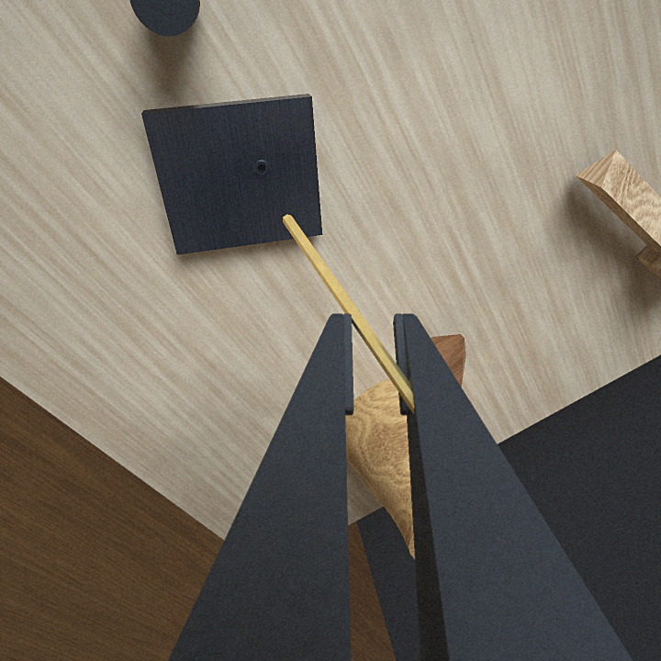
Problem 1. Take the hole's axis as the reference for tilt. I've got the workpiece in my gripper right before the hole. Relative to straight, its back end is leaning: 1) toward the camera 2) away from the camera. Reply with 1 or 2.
2
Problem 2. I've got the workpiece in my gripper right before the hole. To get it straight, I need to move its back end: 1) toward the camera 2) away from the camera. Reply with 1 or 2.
1
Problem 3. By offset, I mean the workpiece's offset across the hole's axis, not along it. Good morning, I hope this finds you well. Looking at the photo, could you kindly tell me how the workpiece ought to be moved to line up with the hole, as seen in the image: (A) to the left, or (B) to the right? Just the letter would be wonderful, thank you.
A
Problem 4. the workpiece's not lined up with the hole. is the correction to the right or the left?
to the left
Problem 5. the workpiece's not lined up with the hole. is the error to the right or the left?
to the right
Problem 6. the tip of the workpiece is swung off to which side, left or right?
left
